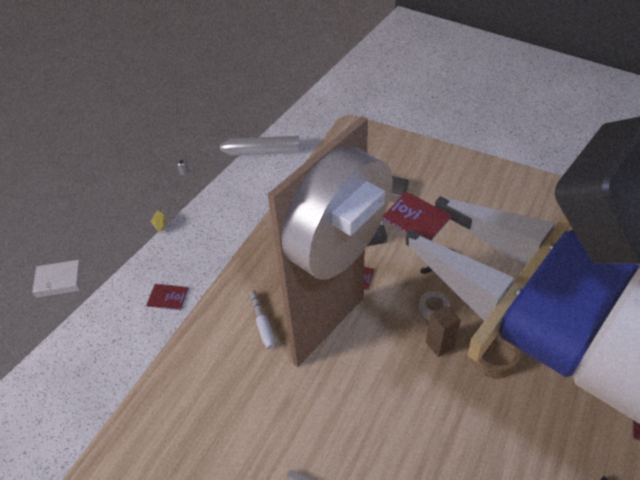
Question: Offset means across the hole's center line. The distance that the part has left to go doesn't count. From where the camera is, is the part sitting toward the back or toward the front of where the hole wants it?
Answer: back

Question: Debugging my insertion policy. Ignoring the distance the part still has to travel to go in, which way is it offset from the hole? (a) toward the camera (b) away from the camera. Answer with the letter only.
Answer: b

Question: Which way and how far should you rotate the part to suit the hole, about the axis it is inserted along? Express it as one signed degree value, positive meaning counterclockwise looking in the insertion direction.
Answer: -5.7°

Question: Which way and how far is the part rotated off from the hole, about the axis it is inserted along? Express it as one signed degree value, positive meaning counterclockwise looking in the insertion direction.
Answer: +5.7°

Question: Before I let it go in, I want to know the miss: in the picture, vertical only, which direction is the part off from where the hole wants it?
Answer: Up
